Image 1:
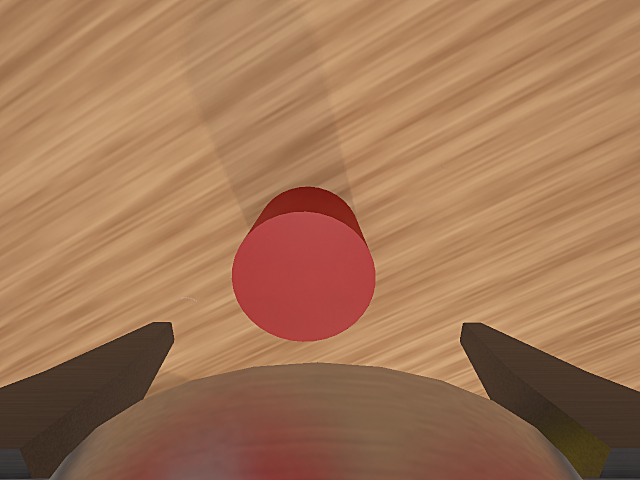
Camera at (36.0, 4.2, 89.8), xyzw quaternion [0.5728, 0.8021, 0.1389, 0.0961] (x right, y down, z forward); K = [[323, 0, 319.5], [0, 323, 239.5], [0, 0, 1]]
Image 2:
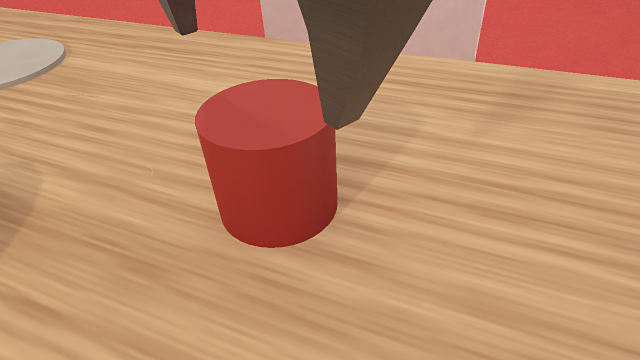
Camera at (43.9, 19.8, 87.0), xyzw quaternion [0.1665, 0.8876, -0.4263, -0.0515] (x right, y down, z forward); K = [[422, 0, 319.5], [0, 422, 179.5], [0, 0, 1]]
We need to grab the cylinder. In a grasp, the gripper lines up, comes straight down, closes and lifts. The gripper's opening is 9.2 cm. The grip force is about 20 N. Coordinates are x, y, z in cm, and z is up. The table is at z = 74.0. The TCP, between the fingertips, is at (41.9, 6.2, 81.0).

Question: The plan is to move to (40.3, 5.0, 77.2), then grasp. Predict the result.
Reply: It's held firmly, and lifts cleanly.
